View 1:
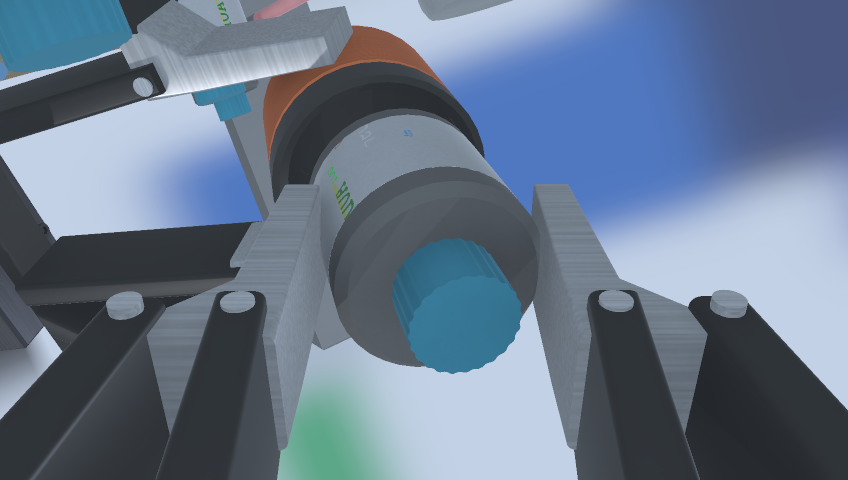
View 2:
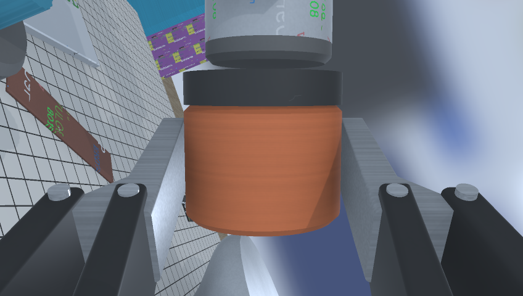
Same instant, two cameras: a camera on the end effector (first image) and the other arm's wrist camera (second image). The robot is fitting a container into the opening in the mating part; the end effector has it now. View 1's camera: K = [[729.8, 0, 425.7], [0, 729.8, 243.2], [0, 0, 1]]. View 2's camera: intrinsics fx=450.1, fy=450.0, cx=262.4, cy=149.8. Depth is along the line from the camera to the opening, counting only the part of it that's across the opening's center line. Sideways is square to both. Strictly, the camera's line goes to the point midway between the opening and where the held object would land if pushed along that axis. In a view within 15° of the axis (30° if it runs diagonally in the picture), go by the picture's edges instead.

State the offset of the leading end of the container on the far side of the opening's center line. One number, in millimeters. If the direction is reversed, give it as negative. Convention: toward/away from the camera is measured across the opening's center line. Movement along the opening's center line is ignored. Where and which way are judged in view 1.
2
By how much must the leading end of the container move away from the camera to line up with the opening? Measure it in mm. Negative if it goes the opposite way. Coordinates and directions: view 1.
-2
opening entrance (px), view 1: (381, 180)
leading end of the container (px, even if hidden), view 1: (394, 189)
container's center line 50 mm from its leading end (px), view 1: (462, 319)
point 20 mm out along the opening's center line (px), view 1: (400, 222)
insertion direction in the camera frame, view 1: [-0.23, -0.49, 0.84]
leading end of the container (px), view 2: (268, 64)
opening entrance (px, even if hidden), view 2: (262, 73)
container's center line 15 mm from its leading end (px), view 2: (268, 14)
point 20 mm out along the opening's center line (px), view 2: (262, 5)
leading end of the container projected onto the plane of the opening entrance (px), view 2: (268, 73)
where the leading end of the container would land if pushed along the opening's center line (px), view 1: (392, 184)
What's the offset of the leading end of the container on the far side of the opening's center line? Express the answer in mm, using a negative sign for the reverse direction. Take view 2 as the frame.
2
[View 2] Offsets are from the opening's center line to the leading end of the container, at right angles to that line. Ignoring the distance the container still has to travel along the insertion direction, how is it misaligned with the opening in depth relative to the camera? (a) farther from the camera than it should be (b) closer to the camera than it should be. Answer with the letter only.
a
